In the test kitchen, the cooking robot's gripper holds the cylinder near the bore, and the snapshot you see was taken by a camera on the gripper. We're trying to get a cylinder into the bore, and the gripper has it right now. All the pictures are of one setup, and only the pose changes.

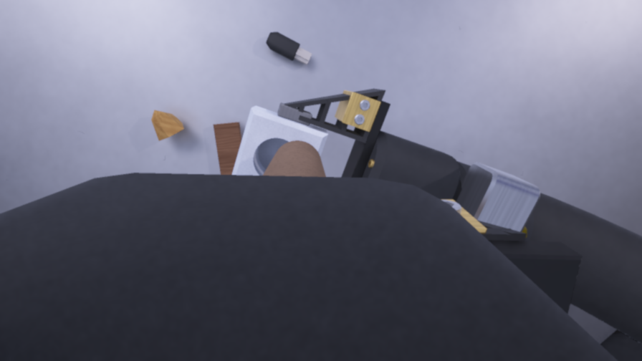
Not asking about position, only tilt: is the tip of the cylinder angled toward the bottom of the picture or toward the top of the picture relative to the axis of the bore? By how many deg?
3° down

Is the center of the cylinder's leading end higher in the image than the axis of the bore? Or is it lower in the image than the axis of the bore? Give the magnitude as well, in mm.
0 mm

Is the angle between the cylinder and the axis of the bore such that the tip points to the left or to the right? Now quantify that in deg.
0°

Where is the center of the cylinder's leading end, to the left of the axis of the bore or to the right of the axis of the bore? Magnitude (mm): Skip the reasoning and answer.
12 mm right

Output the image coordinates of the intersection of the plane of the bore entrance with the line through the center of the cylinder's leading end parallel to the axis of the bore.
(297, 160)

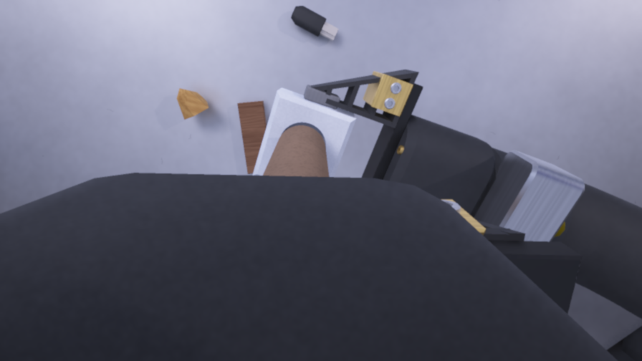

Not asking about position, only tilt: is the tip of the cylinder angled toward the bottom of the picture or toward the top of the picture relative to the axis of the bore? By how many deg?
0°

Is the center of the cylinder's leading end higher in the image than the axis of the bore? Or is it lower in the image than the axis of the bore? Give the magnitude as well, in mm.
0 mm

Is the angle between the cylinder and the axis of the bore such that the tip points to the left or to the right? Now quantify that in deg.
2° left

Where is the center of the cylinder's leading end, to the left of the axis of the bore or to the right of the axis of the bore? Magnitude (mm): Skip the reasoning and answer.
0 mm

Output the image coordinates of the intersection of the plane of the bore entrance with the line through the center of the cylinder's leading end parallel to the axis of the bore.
(302, 145)
